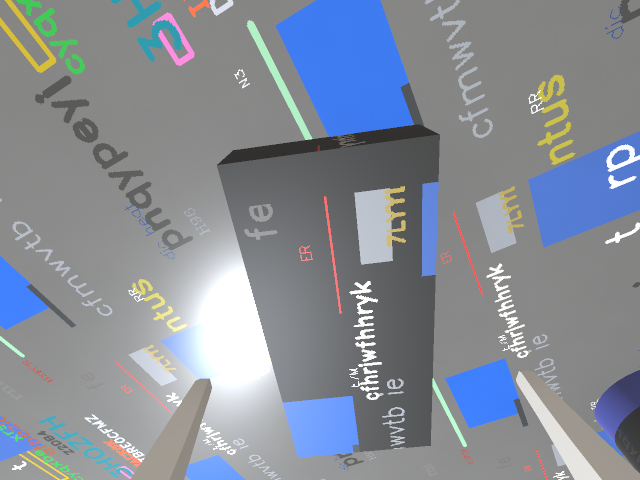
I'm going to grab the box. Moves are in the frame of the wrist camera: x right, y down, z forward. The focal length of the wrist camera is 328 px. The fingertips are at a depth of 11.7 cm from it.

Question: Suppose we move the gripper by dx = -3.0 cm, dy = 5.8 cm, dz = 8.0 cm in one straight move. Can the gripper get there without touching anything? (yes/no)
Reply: no
